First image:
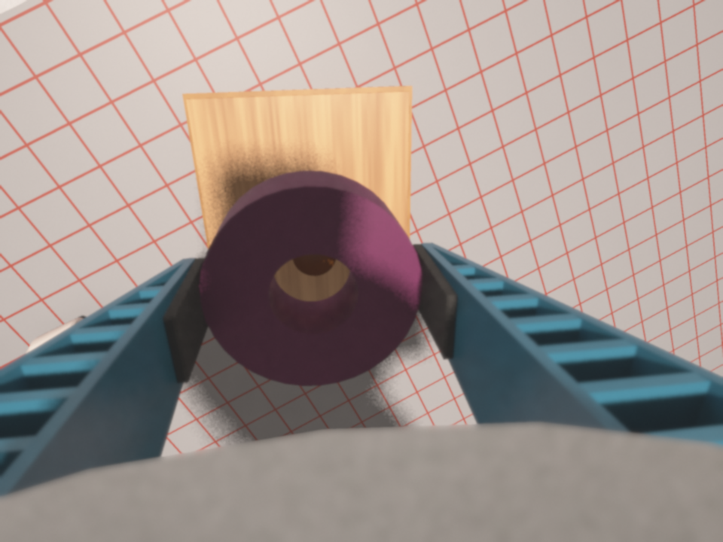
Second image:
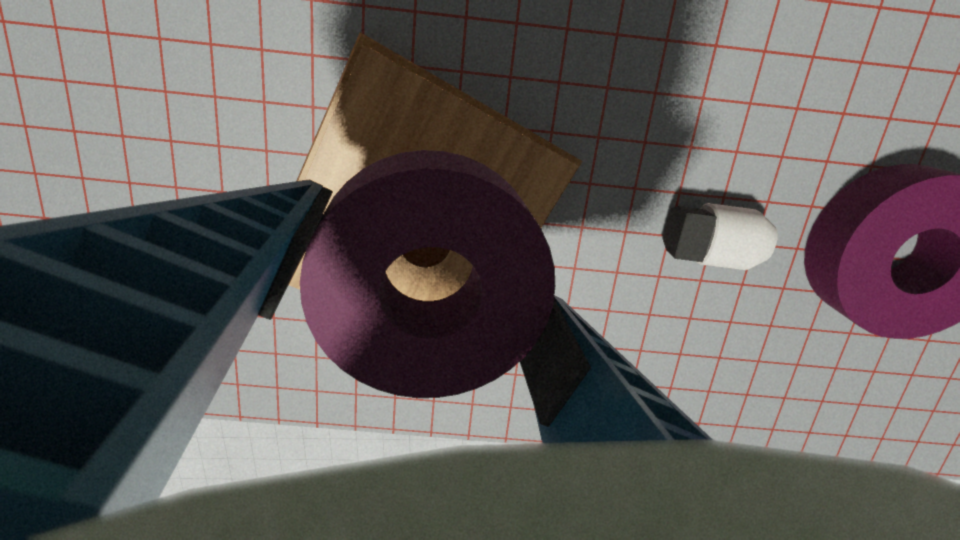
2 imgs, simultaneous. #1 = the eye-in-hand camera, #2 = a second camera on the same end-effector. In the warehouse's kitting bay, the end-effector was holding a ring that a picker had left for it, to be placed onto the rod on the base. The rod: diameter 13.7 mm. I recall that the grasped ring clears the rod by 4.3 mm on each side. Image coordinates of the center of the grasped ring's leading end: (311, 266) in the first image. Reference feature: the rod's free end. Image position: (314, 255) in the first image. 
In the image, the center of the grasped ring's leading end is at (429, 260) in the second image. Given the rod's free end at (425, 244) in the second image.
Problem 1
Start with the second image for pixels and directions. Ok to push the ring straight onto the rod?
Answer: Yes. It's lined up and straight, so slide it straight on.
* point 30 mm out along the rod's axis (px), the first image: (316, 297)
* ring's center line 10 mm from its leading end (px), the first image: (312, 281)
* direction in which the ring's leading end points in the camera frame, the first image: [-0.11, -0.40, 0.91]
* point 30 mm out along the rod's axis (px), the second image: (428, 297)
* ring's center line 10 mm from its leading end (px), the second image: (430, 277)
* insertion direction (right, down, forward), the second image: [-0.12, -0.42, 0.90]
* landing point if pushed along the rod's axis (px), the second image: (428, 246)
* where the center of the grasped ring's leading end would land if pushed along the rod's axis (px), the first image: (311, 255)
